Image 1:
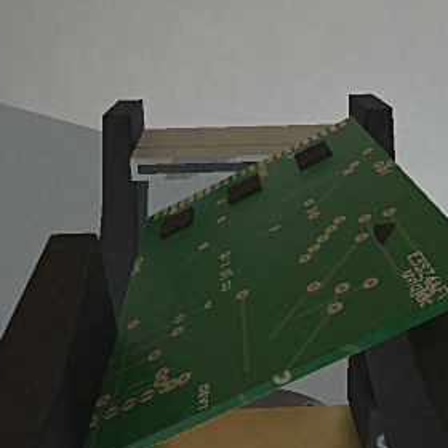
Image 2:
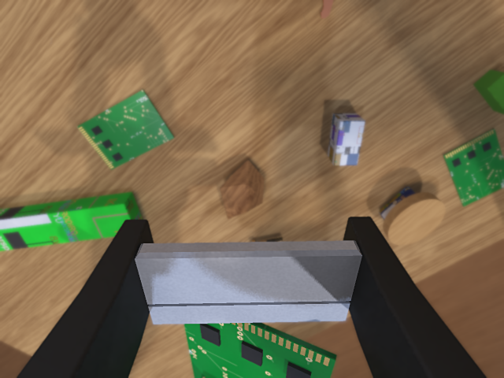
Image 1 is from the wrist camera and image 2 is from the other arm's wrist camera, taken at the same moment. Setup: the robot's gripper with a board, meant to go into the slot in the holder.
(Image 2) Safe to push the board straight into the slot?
No. Roll the board 26° clockwise, as seen from its tail end. Then slide it straight in.
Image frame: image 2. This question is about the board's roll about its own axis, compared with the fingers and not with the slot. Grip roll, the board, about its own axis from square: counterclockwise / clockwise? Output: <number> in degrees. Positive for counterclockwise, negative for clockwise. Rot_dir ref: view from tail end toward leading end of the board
26
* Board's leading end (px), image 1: (250, 170)
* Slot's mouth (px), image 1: (250, 166)
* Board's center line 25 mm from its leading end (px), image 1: (257, 214)
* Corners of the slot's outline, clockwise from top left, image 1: (137, 164), (362, 158), (361, 168), (138, 174)
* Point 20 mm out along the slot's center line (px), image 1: (254, 202)
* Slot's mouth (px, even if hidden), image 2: (249, 314)
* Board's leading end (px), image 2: (250, 320)
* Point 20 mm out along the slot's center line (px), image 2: (250, 356)
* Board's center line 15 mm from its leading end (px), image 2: (249, 350)
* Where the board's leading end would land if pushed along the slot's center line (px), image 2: (250, 314)
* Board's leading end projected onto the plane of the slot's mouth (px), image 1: (249, 165)
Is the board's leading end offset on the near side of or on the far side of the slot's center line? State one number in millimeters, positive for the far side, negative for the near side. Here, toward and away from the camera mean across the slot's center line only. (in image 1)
-0.1
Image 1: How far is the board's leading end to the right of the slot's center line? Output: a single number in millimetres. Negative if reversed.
-0.1
